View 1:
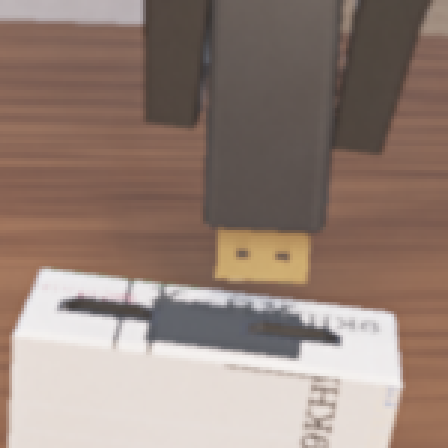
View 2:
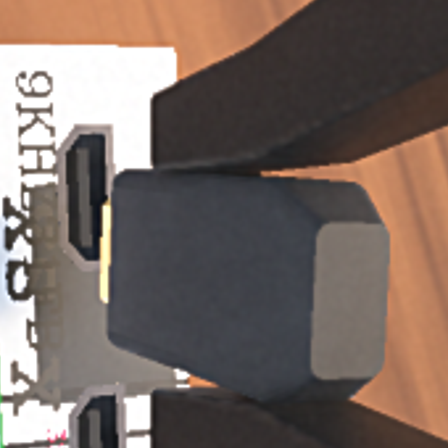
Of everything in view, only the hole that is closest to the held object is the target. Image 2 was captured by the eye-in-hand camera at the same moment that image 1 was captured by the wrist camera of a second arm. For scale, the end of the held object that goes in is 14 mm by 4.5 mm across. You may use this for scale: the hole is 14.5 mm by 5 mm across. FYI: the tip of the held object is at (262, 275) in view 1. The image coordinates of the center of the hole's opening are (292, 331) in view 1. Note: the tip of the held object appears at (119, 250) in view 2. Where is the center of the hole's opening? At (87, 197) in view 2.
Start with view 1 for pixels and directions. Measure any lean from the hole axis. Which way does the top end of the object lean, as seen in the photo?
Left
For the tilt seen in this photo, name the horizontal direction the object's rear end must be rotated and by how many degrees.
Right, 5°
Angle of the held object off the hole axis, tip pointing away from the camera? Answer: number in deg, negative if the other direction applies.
-2
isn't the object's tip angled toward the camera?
yes
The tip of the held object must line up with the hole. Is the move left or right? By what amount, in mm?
right, 6.2 mm
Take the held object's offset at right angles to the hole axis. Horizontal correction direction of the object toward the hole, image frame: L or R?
R
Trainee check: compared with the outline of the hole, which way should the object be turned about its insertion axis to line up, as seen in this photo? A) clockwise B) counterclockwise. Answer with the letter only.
B
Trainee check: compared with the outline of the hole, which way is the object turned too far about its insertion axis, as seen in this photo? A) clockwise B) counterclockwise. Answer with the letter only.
A
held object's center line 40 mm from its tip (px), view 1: (277, 10)
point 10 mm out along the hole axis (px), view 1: (301, 274)
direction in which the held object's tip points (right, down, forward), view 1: [0.00, 0.84, 0.55]
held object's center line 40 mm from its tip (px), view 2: (299, 290)
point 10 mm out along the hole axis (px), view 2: (123, 193)
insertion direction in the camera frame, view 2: [-0.45, 0.00, 0.89]
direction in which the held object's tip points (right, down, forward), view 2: [-0.42, -0.09, 0.90]
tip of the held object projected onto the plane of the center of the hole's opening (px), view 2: (87, 251)
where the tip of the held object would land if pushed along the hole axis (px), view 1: (254, 326)
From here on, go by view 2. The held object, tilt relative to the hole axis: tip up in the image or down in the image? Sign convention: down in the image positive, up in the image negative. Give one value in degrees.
-5
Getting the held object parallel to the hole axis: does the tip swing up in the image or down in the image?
down
